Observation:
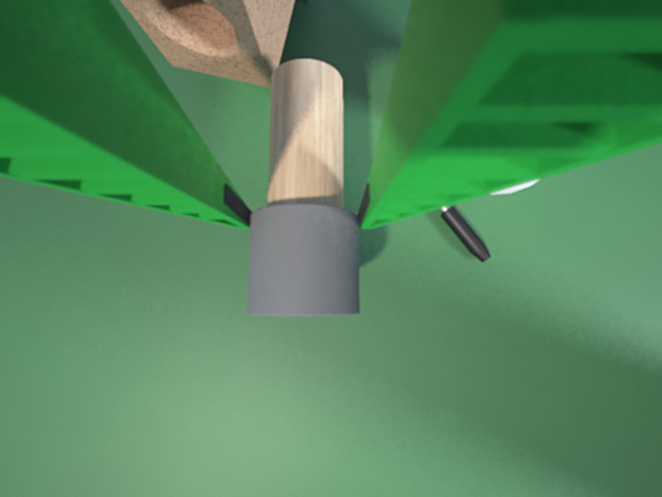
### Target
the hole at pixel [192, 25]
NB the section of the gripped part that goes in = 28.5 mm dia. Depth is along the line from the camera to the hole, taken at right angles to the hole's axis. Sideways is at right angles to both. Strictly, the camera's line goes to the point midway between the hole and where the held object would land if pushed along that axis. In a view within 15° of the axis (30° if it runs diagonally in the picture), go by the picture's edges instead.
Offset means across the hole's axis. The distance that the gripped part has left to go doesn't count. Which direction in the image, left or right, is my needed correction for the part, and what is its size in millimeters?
Left, 45.0 mm
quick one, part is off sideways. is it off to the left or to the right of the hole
to the right
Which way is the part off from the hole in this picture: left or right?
right
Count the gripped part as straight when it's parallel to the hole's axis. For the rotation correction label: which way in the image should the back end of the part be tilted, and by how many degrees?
Left, 10°
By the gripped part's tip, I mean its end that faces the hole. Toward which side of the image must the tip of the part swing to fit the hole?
Right
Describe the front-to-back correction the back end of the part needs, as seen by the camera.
Leaning away from the camera
